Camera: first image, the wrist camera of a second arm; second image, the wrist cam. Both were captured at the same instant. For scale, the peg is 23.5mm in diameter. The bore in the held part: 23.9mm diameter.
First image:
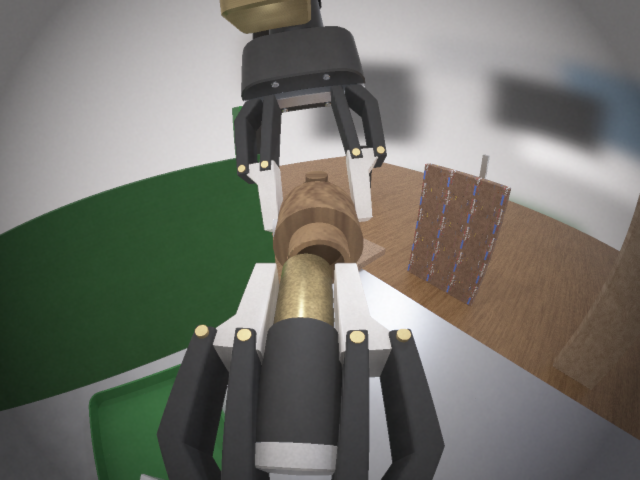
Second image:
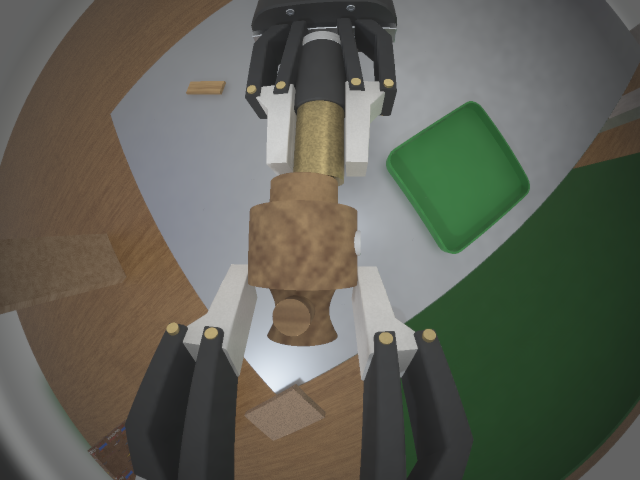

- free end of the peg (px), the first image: (306, 273)
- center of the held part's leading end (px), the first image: (319, 265)
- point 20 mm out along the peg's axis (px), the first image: (308, 248)
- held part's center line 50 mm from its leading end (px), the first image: (317, 211)
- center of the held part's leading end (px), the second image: (304, 182)
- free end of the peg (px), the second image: (318, 181)
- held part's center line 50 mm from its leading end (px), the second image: (302, 297)
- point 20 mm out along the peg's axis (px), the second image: (316, 225)
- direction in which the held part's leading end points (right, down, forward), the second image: [0.01, -1.00, 0.08]
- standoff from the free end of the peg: 1.5 mm
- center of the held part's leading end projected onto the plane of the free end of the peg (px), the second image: (304, 179)
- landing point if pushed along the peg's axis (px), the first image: (319, 267)
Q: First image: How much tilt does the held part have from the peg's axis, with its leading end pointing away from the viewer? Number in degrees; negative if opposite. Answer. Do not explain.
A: 2
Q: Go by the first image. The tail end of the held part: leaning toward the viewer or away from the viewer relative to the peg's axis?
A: toward
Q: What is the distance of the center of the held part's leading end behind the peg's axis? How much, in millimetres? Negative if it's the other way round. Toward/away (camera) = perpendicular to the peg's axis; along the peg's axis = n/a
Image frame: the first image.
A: -4.2
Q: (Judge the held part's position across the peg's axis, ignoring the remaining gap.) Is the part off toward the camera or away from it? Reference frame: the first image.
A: toward
